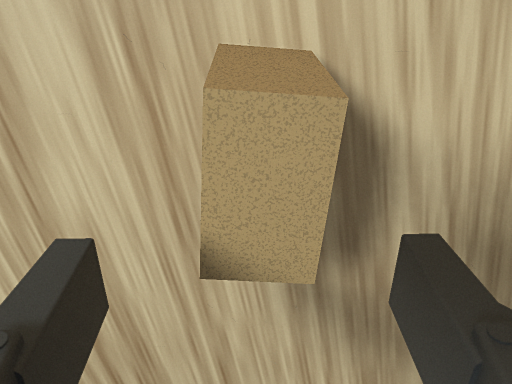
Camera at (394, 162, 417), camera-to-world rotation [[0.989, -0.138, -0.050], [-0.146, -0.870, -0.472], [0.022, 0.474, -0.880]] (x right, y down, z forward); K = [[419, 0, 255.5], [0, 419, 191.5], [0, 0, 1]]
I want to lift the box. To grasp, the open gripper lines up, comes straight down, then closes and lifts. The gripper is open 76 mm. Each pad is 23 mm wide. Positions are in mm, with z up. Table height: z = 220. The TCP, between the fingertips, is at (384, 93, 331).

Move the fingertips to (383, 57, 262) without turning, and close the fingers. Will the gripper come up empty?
No

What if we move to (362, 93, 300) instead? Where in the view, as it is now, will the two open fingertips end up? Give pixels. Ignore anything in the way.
(66, 222) and (299, 219)

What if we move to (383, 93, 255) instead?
(155, 157) and (336, 155)

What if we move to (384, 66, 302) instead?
(151, 279) and (367, 276)

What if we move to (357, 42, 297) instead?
(103, 328) and (298, 325)

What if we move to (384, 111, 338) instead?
(66, 232) and (404, 227)

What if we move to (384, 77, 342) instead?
(108, 352) and (407, 346)

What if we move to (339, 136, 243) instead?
(26, 63) and (216, 62)

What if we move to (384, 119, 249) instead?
(142, 90) and (331, 88)
